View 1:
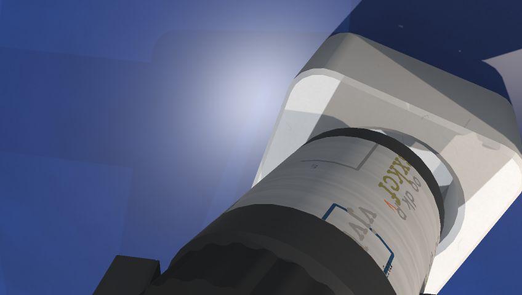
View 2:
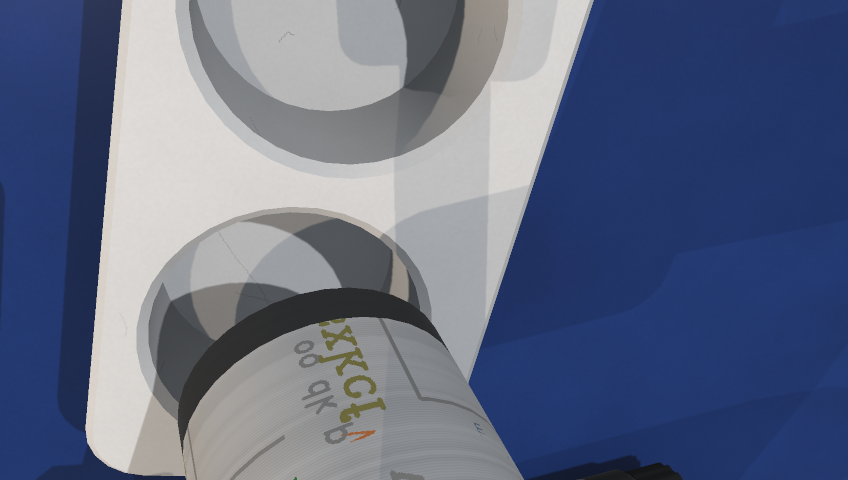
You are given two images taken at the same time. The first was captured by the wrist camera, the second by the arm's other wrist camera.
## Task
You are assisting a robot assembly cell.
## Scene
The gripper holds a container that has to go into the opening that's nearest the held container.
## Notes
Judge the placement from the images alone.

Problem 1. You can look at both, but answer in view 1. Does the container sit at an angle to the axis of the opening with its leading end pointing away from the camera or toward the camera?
Away
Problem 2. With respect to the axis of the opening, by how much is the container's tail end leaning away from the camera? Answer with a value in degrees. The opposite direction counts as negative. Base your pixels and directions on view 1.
-7
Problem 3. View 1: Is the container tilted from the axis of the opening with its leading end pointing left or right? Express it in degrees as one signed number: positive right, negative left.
8
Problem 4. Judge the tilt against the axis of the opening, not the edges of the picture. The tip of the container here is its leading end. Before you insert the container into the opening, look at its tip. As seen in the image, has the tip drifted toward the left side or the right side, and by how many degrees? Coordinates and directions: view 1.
The right side, 8 degrees
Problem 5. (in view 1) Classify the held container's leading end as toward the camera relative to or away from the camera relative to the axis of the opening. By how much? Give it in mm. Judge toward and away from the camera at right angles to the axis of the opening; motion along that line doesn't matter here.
Toward, 5.5 mm
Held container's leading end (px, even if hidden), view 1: [359, 202]
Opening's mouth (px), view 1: [372, 202]
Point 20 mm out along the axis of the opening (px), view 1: [362, 239]
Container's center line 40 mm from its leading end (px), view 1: [313, 271]
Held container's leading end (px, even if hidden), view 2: [316, 390]
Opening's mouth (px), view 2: [290, 339]
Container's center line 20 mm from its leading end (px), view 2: [345, 470]
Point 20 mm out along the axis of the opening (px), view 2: [300, 403]
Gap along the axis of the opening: 9.7 mm
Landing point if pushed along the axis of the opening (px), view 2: [311, 360]
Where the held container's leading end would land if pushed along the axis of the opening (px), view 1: [364, 186]
